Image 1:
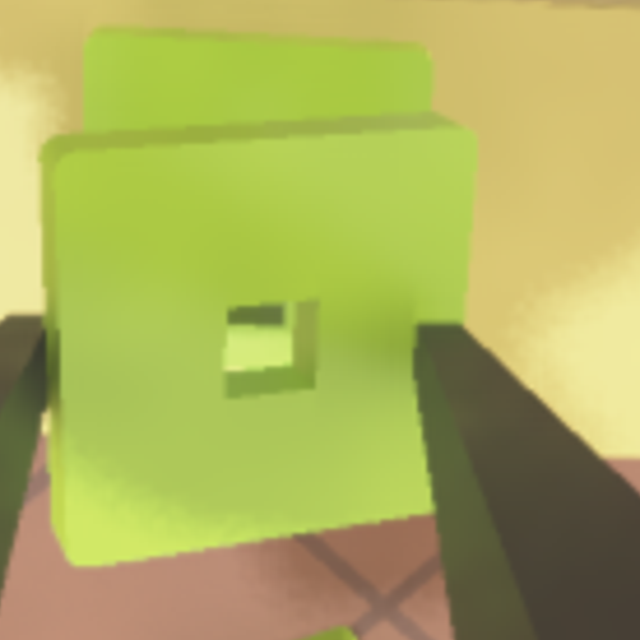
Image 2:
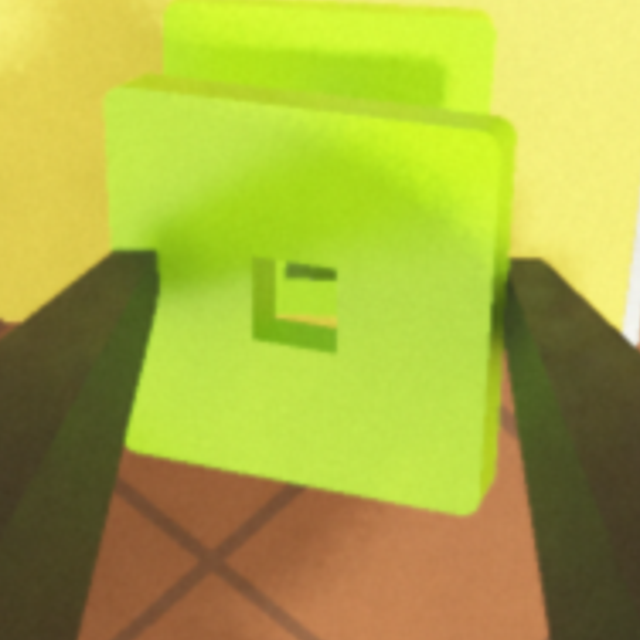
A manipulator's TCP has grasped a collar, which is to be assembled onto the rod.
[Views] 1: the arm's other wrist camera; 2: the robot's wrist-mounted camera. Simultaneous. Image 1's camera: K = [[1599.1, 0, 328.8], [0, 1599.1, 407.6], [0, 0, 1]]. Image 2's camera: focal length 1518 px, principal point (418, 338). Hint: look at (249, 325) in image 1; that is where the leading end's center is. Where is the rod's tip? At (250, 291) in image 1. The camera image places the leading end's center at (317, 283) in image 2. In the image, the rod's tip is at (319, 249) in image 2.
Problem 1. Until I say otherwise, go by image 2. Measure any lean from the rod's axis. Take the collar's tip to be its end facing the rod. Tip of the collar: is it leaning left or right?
Right.
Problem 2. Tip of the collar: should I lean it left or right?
Left.
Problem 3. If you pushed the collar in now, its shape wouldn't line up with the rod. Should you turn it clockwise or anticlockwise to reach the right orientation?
Turn it clockwise.
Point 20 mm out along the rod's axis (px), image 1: (248, 361)
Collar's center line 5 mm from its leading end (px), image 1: (266, 343)
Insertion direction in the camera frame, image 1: [-0.03, -0.40, 0.92]
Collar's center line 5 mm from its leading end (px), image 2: (299, 299)
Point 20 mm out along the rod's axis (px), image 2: (314, 318)
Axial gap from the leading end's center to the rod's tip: 10.4 mm
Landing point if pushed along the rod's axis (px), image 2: (320, 249)
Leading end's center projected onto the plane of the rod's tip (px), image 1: (250, 291)
